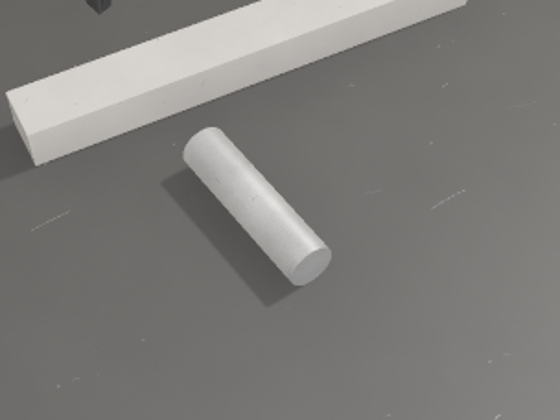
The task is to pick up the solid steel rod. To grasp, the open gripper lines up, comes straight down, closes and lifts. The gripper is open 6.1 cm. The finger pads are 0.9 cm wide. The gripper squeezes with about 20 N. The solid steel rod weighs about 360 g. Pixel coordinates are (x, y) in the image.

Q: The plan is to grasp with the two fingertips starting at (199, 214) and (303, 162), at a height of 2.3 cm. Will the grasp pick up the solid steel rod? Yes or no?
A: No
